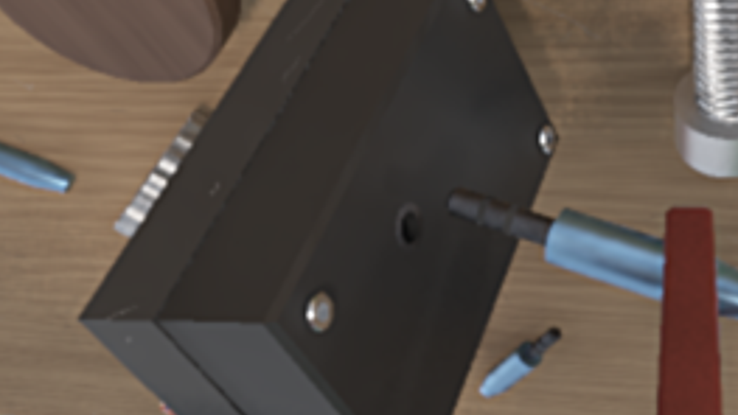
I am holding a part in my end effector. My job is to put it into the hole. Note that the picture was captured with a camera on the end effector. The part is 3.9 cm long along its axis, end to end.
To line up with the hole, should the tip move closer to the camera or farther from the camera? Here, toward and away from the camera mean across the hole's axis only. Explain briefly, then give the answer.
Tip at [451, 199], hole at [409, 227]
Gap along the axis ≈ 13.0 mm
Pushed straight in, it lands at [358, 200]
Its miss has a component of 51.1 px closer to the camera
Scale that way ≈ 4.46 px/mm
Offset = 51.1 / 4.46 = 11.5 mm
So: farther
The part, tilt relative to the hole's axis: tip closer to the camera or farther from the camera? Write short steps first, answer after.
If it were straight, the part would be seen about 60° from end-on
It's seen about 67° from end-on
Its rear end leans 67 - 60 = 7° farther from the camera, so its tip points closer to the camera
So: closer
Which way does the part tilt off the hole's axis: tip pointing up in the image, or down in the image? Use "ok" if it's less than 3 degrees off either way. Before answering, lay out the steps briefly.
Tip at [451, 199]
30 mm back along its center line: [686, 278]
If it were straight, that would be at [689, 197]
The difference has a component of 81.6 px down in the image
At about 8.96 px/mm, that's 81.6 / 8.96 = 9.1 mm
Its rear end leans asin(9.1 / 30) = 18° that way, so its tip points up in the image
So: up
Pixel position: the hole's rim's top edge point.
[409, 211]
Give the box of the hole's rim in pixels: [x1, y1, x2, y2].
[400, 211, 418, 243]
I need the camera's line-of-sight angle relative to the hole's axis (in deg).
58 degrees
